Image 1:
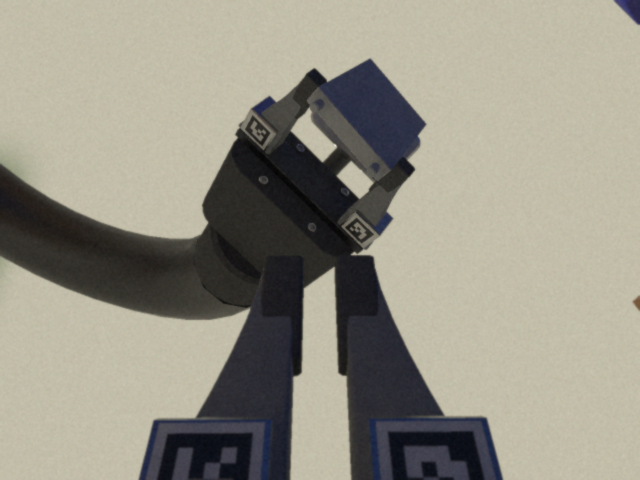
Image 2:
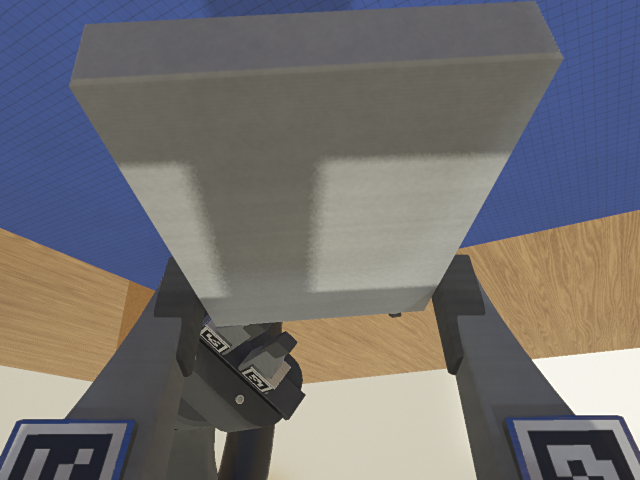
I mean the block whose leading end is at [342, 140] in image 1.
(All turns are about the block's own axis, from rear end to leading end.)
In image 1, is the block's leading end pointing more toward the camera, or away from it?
Toward
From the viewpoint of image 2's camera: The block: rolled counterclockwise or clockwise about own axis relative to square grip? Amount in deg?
4 degrees counterclockwise
